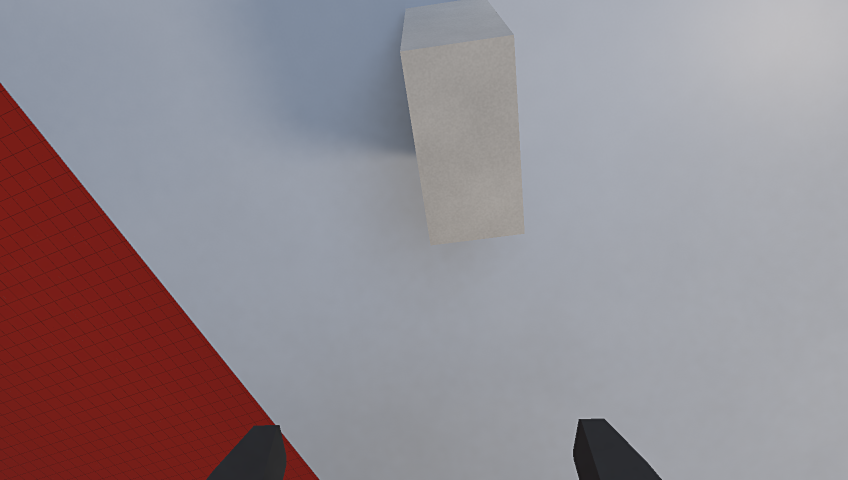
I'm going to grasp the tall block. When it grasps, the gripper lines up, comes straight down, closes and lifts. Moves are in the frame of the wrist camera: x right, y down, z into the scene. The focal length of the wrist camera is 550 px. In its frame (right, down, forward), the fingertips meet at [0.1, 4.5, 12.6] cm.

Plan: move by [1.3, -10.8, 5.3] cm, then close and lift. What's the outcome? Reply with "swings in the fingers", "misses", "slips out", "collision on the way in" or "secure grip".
secure grip

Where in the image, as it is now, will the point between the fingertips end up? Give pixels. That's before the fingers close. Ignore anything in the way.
[468, 48]

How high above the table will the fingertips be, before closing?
6.0 cm

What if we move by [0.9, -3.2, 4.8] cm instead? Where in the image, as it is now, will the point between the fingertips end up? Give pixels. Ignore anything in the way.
[455, 283]

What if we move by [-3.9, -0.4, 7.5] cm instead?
[319, 353]

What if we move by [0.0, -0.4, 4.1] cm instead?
[428, 374]

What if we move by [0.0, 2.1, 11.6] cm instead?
[426, 390]

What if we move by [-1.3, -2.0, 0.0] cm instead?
[371, 351]

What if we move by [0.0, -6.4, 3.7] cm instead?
[428, 178]

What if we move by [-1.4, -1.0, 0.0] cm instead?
[370, 396]
